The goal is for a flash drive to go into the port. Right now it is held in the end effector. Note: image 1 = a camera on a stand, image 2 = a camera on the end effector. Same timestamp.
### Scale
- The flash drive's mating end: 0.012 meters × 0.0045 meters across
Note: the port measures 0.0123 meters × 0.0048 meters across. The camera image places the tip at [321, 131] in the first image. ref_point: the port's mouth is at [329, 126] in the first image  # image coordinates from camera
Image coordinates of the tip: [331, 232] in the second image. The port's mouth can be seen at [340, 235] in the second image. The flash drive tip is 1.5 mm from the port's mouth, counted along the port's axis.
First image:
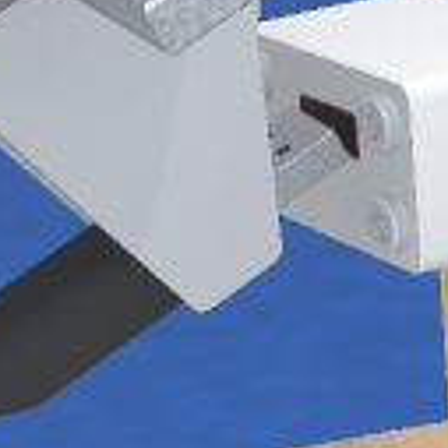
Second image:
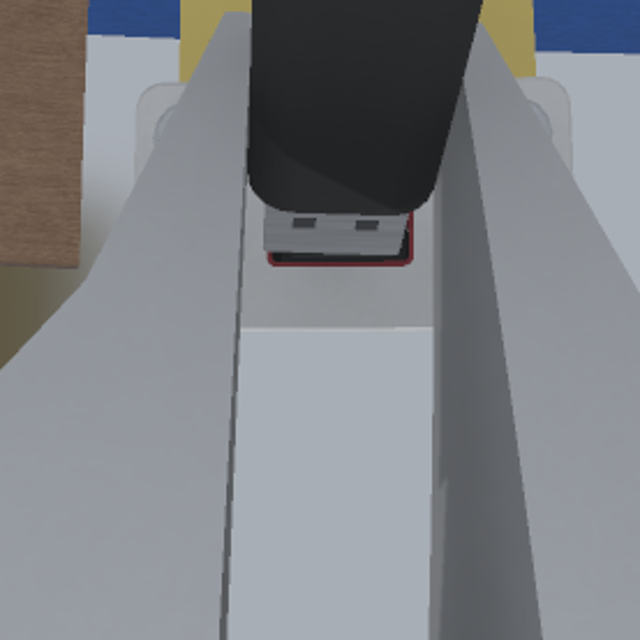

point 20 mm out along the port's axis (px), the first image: [179, 162]
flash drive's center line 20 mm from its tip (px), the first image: [183, 230]
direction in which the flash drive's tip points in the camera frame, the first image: [0.79, -0.55, 0.26]
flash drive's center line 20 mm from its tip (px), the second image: [349, 108]
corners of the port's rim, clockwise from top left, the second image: [271, 209], [408, 208], [408, 261], [271, 262]
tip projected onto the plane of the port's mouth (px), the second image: [331, 233]
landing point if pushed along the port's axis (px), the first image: [332, 129]

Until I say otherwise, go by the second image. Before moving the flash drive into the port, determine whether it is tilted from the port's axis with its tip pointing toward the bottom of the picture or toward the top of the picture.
down

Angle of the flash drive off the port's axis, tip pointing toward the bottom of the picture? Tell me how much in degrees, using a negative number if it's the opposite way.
24.8

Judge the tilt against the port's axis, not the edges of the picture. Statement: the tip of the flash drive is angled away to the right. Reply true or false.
false
